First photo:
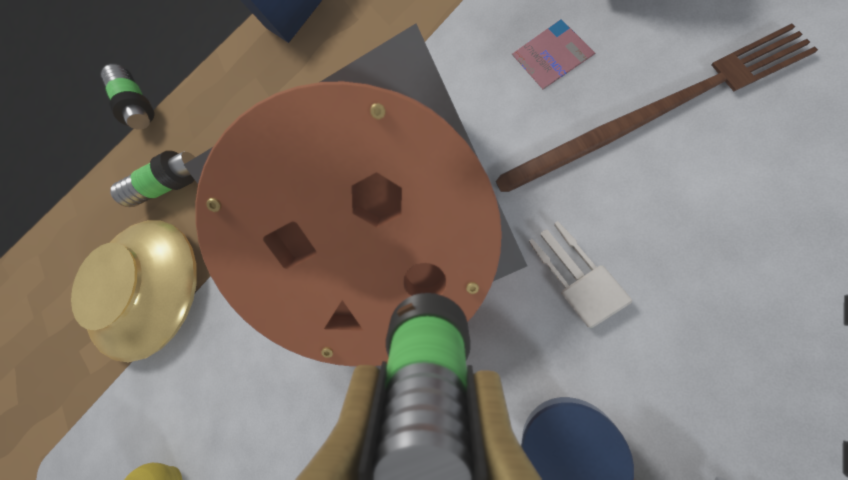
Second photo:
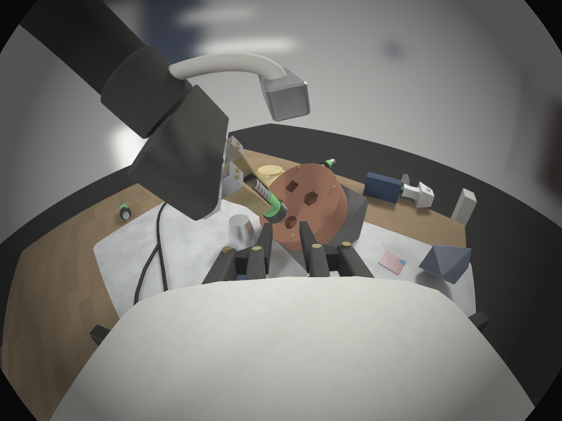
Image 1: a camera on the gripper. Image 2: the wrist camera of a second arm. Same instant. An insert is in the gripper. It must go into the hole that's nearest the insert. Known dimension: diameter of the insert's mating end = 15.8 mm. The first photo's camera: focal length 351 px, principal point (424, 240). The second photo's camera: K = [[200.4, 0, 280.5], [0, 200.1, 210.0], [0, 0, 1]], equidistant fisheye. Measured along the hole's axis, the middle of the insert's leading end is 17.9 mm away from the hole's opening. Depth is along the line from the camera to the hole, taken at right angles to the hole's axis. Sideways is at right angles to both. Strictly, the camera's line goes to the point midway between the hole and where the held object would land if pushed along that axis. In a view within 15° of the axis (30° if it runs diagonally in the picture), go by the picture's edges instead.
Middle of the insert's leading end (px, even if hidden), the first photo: (429, 310)
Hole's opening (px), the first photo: (425, 282)
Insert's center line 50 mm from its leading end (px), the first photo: (424, 417)
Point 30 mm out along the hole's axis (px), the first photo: (424, 324)
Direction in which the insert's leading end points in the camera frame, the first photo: [0.04, -0.33, 0.94]
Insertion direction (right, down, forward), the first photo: [0.01, -0.37, 0.93]
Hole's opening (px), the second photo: (290, 222)
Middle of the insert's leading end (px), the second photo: (281, 217)
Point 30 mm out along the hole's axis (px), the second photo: (277, 211)
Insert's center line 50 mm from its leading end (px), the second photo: (258, 194)
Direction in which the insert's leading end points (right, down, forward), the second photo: [0.49, 0.51, 0.71]
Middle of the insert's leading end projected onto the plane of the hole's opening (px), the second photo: (289, 224)
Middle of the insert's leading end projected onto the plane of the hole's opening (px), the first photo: (428, 287)
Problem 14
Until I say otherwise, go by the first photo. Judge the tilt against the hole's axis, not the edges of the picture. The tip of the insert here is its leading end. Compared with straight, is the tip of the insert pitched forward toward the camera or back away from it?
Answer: The tip is pitched back away from the camera.
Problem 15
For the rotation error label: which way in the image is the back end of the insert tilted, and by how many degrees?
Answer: Left, 2°
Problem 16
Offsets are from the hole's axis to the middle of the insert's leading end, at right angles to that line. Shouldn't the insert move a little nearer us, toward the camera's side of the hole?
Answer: Yes
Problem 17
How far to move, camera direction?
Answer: 2.3 mm toward the camera.
